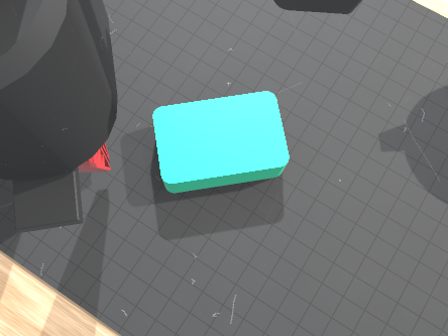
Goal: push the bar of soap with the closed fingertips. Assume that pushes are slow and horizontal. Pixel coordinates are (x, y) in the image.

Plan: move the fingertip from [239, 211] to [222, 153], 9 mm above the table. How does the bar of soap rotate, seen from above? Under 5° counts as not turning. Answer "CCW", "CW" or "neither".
neither
